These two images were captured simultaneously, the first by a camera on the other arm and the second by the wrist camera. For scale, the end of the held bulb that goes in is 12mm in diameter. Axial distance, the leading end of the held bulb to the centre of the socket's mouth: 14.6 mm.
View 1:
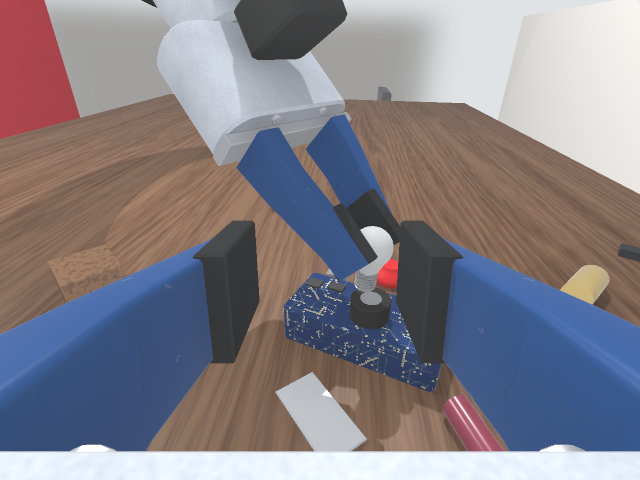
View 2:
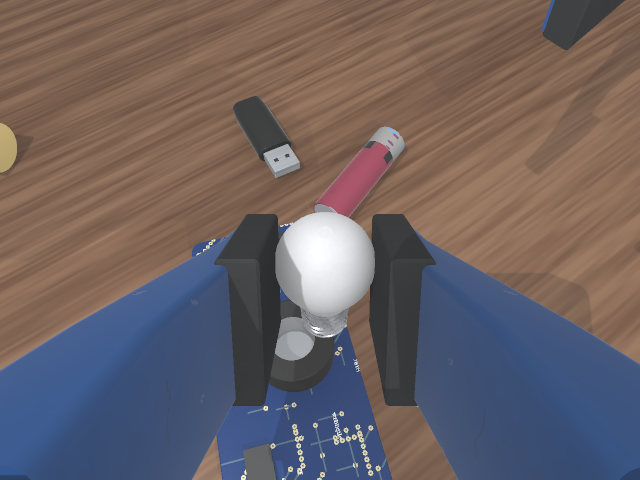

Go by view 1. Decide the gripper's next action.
Tilt the held bulb's upper end 5° left and 3° away from the camera, pivoting on its lower end. Shift the held bulb 4.3 mm right and 8.1 mm away from the camera. Then slide it straight in.
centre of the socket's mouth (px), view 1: (371, 298)
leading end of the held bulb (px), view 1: (364, 285)
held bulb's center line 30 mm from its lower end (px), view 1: (373, 239)
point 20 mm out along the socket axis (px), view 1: (373, 269)
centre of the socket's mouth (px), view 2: (292, 338)
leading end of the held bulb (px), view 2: (324, 317)
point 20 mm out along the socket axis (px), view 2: (287, 311)
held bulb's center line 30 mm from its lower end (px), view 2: (325, 250)
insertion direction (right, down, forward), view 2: [0.00, 0.51, 0.86]
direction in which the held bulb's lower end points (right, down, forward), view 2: [0.00, 0.59, 0.81]
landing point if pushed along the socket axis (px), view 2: (324, 336)
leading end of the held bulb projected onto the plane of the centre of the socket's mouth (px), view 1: (362, 306)
